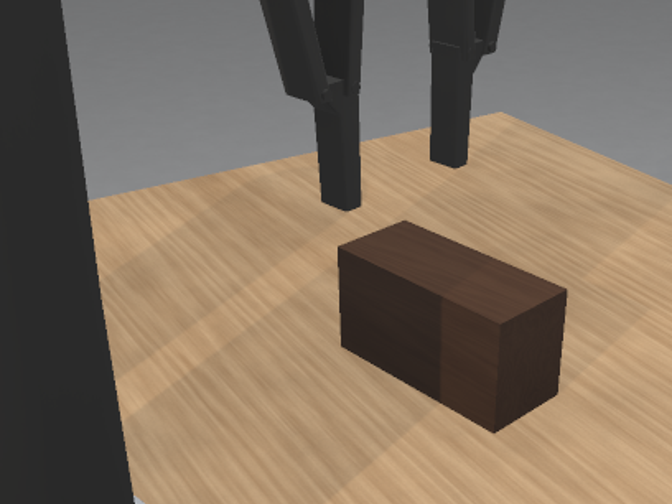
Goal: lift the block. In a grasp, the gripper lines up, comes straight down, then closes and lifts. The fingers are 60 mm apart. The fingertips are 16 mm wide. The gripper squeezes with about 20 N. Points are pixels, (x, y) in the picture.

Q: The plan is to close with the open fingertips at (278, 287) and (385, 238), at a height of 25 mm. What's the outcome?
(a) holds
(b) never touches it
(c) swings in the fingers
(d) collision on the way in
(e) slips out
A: b
